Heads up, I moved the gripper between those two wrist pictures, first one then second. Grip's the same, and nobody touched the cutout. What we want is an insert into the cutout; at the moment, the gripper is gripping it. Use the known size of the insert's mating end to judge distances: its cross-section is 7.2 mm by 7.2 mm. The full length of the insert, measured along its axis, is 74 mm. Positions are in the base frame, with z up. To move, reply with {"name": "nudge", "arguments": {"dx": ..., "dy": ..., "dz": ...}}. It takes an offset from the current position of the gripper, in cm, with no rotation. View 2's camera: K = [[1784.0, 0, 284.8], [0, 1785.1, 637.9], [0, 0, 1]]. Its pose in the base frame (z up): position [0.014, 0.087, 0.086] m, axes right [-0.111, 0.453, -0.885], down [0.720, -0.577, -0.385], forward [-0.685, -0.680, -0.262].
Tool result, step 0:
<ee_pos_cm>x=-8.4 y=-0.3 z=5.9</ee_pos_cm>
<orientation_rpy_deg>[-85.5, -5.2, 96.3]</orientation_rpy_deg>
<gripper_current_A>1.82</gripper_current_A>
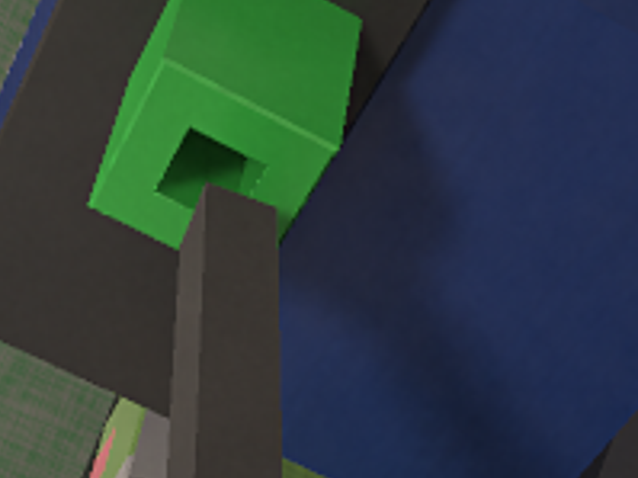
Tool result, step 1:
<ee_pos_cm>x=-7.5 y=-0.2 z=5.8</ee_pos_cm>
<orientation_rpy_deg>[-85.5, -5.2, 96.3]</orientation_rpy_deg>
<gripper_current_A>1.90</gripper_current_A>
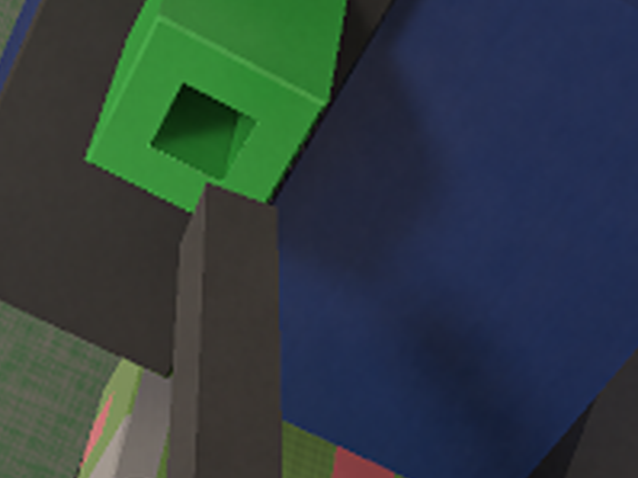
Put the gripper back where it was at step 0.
{"name": "nudge", "arguments": {"dx": -0.9, "dy": -0.1, "dz": 0.1}}

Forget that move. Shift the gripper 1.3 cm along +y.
{"name": "nudge", "arguments": {"dx": 0.0, "dy": 1.3, "dz": 0.0}}
